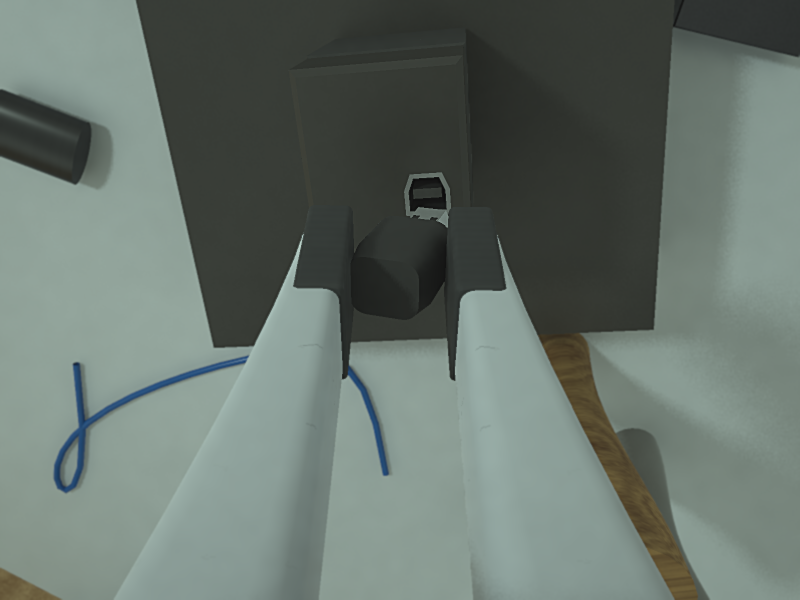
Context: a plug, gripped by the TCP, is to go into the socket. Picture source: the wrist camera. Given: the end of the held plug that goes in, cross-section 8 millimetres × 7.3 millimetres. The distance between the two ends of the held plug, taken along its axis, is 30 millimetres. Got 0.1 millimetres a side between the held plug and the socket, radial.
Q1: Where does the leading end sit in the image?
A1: [432, 225]
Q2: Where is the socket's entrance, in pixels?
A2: [427, 194]
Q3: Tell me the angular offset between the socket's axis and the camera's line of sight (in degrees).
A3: 17
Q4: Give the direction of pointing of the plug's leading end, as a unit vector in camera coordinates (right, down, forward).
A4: [0.30, -0.44, 0.85]
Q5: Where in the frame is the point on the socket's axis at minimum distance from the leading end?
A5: [422, 223]
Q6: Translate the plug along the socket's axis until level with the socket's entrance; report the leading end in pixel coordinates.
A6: [436, 196]
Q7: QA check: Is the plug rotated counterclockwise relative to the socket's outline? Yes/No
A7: No
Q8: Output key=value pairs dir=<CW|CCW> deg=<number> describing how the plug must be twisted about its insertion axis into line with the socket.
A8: dir=CCW deg=6
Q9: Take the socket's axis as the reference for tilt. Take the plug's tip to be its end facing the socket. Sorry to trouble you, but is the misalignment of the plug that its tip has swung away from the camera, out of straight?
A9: No
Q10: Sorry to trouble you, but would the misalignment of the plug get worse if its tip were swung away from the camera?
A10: No
